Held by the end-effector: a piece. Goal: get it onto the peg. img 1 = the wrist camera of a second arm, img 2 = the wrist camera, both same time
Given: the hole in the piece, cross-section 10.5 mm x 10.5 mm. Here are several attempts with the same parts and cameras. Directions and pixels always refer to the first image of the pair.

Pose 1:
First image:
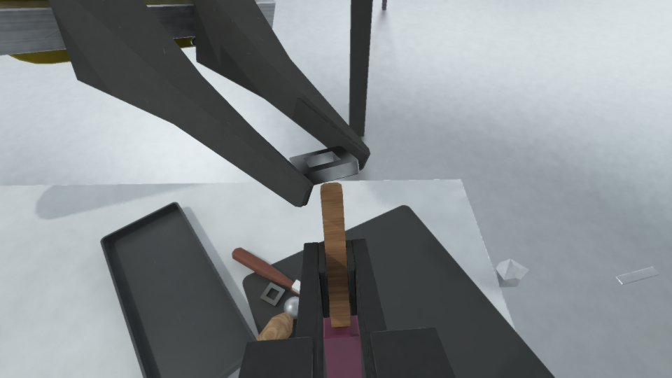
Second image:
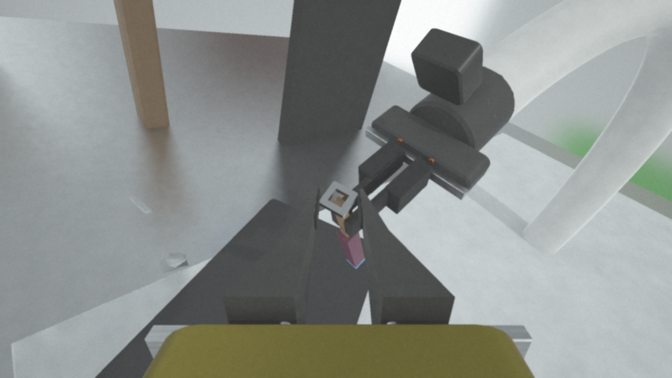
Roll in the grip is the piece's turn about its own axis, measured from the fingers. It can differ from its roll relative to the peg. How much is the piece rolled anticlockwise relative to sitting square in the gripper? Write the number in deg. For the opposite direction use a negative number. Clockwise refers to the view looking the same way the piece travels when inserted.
-31.8

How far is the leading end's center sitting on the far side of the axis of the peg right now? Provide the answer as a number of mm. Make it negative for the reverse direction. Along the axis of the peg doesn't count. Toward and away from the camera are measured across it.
1

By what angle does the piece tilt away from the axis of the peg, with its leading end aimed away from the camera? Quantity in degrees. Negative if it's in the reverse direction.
5.5

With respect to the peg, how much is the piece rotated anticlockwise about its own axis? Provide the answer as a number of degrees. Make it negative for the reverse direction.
14.0
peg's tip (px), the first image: x=330, y=184
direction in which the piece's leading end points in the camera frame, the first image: [0.15, 0.89, 0.42]
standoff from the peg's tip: 5 mm

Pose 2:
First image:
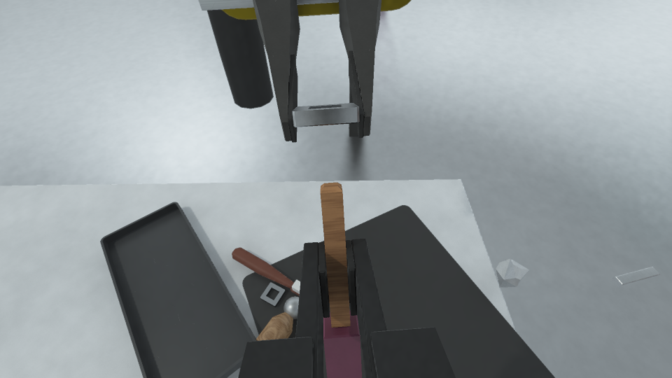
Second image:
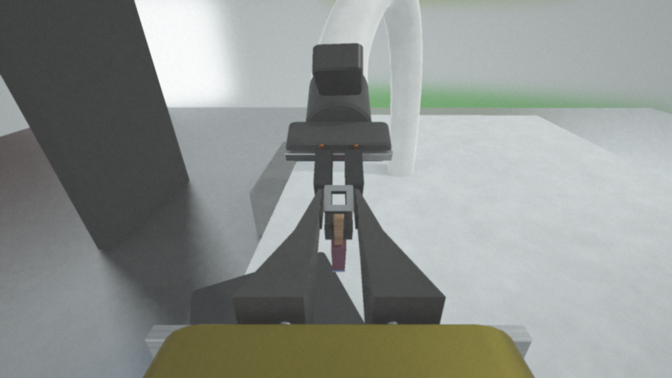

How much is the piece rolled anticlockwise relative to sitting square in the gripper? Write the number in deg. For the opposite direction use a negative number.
0.0

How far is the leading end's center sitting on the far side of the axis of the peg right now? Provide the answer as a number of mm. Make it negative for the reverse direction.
0

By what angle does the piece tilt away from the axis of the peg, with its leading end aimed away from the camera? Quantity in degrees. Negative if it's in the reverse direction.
0.0

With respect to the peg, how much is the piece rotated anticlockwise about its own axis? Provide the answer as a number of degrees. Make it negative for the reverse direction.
0.0
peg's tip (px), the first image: x=330, y=184
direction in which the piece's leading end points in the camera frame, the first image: [0.06, 0.94, 0.33]
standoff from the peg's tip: 21 mm

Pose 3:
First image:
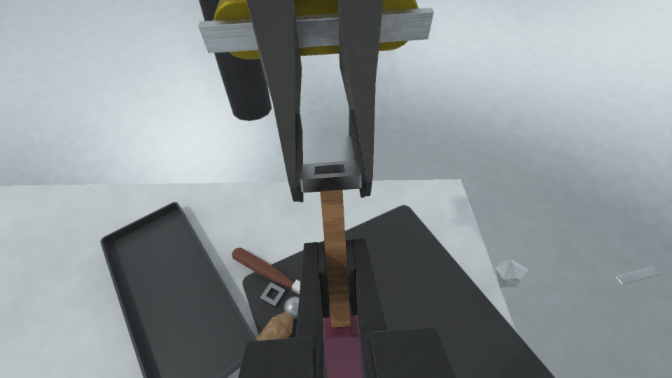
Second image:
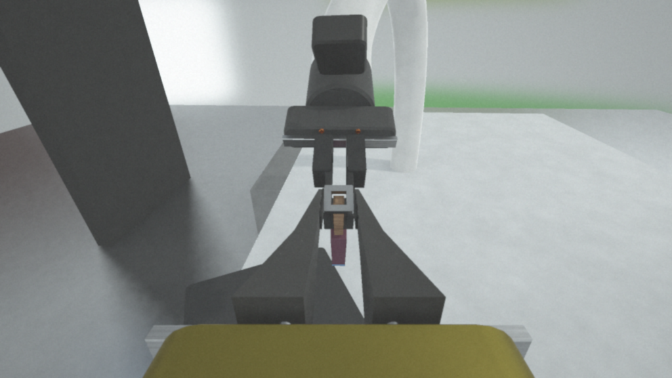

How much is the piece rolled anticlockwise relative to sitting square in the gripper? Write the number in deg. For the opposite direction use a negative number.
0.0

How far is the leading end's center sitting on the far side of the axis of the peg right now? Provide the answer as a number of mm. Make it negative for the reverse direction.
1

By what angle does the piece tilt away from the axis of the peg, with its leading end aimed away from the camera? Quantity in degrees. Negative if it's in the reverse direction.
0.0

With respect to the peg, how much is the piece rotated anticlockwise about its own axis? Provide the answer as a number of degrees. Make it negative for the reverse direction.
0.7
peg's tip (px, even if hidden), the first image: x=330, y=184
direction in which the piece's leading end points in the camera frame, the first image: [0.06, 0.94, 0.33]
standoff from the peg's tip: 1 mm

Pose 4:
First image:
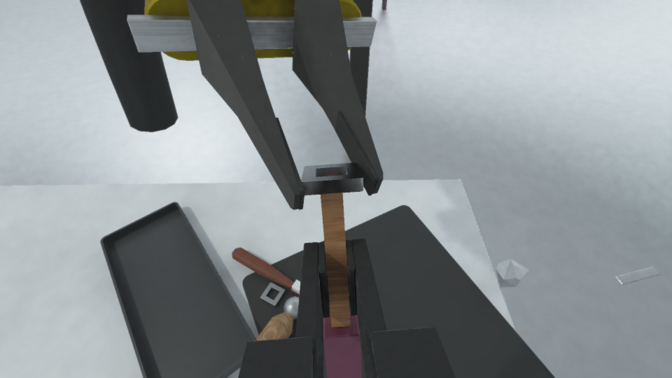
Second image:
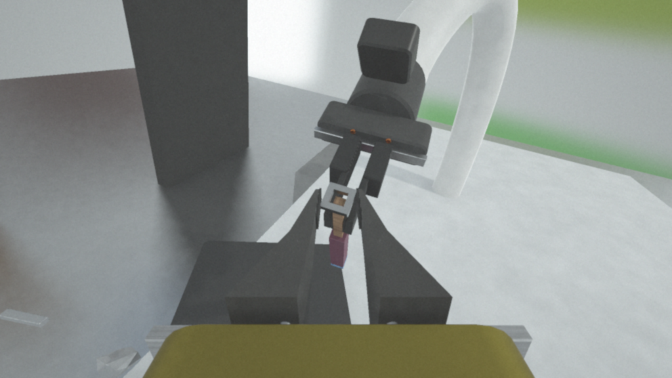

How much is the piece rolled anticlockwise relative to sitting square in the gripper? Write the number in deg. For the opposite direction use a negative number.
-19.0

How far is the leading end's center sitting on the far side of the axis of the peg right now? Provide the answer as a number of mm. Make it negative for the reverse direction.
0

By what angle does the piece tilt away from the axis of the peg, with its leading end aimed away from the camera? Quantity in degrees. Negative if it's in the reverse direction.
-0.1

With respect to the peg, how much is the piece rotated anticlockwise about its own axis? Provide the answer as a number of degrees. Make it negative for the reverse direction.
0.0
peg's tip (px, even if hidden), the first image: x=330, y=184
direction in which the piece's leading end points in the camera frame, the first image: [0.06, 0.94, 0.33]
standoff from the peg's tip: 0 mm

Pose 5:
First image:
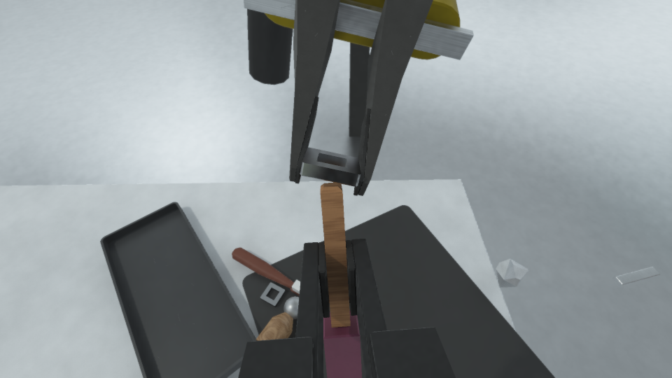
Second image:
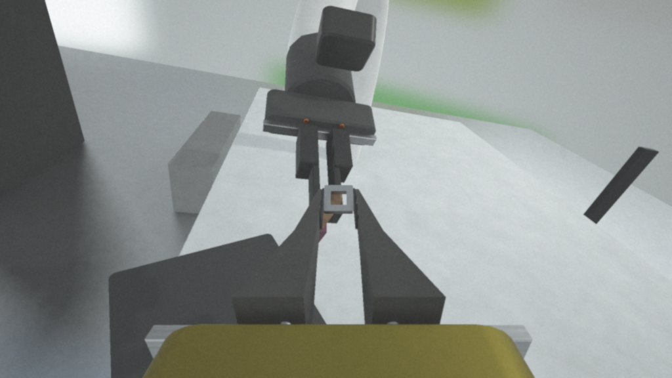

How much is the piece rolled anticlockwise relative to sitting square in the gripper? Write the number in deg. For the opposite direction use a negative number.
0.0

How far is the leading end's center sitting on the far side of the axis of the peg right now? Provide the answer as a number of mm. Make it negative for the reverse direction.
5

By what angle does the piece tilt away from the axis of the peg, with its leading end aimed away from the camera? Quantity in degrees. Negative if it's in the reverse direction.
3.7

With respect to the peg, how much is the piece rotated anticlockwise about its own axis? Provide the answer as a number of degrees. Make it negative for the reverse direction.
-3.0
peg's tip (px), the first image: x=330, y=184
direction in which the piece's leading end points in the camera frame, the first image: [-0.21, 0.90, 0.37]
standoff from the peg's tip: 3 mm
